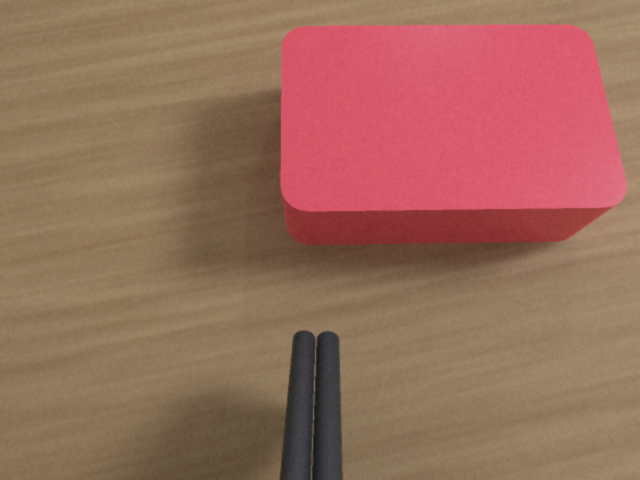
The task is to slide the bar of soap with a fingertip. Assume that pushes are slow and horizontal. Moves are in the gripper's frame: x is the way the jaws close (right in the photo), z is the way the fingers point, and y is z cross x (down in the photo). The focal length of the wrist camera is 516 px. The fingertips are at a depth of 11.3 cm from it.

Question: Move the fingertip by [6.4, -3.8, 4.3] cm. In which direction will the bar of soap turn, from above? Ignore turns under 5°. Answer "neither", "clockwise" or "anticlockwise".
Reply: anticlockwise

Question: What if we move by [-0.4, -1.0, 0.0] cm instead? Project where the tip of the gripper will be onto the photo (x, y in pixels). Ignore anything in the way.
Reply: [294, 331]
